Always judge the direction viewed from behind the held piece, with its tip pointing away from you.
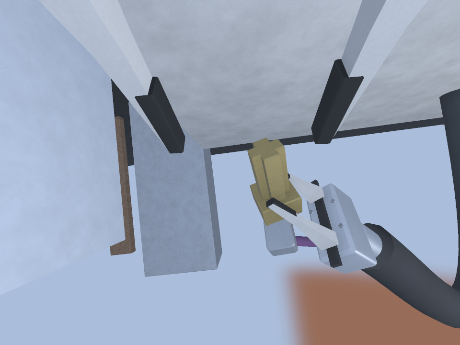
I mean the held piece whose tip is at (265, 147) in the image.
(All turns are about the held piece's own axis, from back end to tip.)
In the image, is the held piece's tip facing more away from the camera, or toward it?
toward
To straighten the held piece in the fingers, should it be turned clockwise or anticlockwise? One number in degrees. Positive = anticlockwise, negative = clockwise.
19.0
